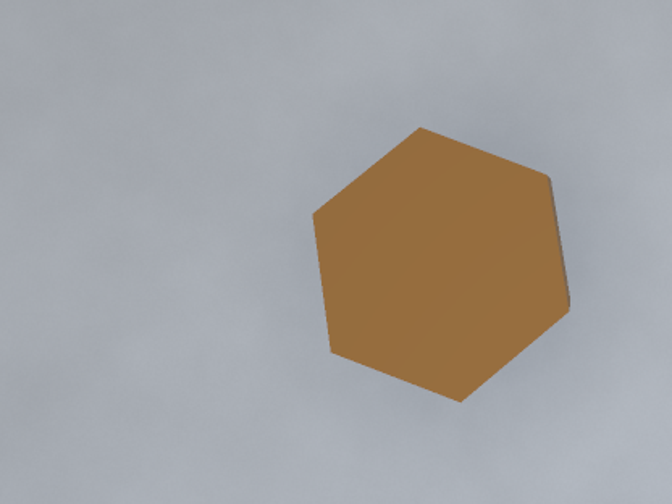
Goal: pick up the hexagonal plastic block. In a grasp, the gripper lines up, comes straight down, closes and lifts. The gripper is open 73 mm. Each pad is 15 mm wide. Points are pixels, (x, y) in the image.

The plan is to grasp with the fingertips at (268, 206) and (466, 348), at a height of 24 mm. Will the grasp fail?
Yes.
